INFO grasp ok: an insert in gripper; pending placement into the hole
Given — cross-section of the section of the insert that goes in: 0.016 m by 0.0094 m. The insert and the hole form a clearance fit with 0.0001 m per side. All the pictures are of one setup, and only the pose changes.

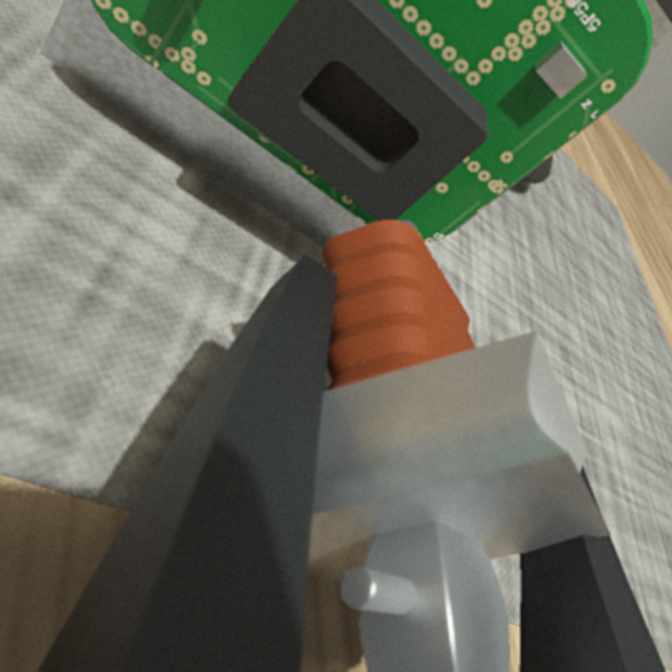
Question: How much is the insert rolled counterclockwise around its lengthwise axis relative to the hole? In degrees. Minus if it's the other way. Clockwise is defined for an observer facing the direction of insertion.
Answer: -25
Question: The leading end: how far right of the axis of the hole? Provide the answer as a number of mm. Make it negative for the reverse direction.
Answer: +8.8
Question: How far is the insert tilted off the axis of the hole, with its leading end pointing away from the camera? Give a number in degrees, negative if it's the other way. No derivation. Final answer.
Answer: -9
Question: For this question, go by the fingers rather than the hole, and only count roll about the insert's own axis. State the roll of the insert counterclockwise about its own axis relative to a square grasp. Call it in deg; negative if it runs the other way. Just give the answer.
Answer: -26
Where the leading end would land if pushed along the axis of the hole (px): (406, 204)
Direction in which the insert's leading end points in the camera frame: [-0.13, -0.82, 0.55]
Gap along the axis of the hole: 13.6 mm

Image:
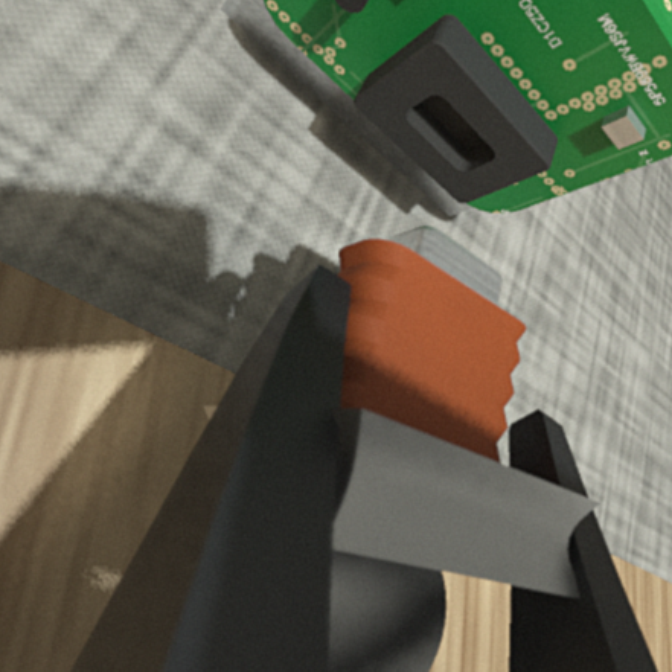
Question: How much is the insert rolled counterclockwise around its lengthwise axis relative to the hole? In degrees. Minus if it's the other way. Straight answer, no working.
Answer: -1
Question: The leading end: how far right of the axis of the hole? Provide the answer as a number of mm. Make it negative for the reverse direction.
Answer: +6.4
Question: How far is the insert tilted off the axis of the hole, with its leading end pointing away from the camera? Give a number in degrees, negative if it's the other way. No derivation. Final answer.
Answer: -5
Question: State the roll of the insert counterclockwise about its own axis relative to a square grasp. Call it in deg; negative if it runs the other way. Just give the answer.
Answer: -4
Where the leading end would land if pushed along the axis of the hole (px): (500, 112)
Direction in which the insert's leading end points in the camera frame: [0.23, -0.90, 0.37]
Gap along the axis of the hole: 29.4 mm

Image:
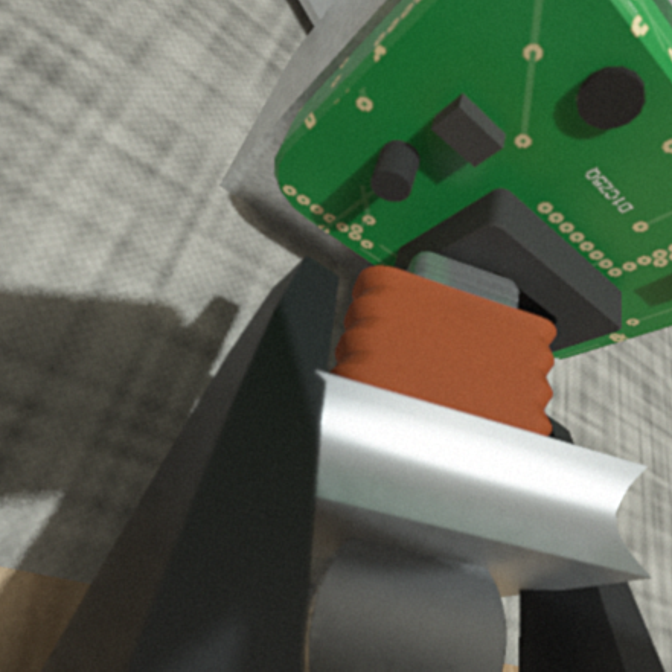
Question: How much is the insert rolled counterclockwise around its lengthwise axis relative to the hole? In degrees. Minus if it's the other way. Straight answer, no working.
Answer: +24
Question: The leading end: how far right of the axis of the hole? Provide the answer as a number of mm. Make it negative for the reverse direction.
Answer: -7.3
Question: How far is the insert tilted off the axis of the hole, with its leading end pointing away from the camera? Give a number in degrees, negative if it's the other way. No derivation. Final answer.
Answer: -1
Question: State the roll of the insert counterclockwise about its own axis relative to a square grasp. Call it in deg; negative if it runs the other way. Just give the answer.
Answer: +24
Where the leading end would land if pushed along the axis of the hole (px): (460, 277)
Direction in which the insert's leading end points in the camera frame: [0.15, -0.82, 0.54]
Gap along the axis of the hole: 1.1 mm

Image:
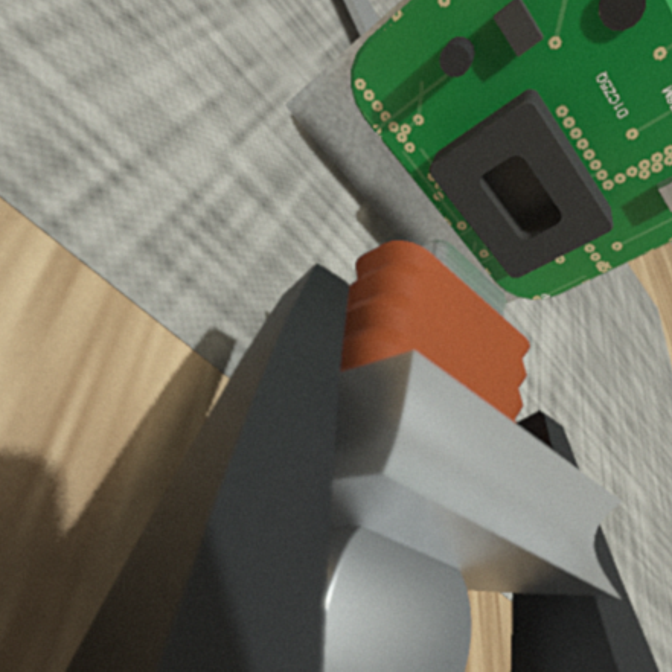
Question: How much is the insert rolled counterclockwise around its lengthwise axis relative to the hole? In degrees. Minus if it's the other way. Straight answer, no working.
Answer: 0
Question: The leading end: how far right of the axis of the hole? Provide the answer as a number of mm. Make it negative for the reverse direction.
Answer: -8.4
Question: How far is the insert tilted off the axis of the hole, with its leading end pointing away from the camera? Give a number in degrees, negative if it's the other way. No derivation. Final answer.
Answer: -17
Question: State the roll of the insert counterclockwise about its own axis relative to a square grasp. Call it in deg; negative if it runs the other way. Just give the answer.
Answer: -5
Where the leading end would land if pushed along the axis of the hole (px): (478, 186)
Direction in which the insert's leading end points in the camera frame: [0.19, -0.80, 0.57]
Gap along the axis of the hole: 31.0 mm

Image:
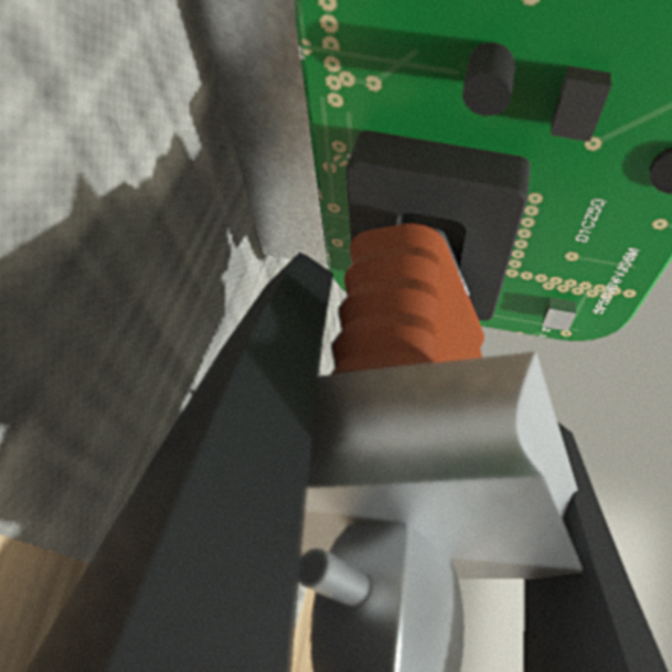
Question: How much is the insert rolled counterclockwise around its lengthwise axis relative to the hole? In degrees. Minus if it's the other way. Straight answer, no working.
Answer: +22
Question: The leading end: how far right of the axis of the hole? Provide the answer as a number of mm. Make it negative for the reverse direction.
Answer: 0.0
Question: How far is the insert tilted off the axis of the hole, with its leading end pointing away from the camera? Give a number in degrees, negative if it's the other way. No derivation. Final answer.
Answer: +2
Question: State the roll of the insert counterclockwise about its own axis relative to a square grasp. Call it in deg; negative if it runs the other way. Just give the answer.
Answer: -30
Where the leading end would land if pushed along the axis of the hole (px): (428, 254)
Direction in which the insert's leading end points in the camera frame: [0.05, -0.81, 0.59]
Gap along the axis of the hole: 2.4 mm
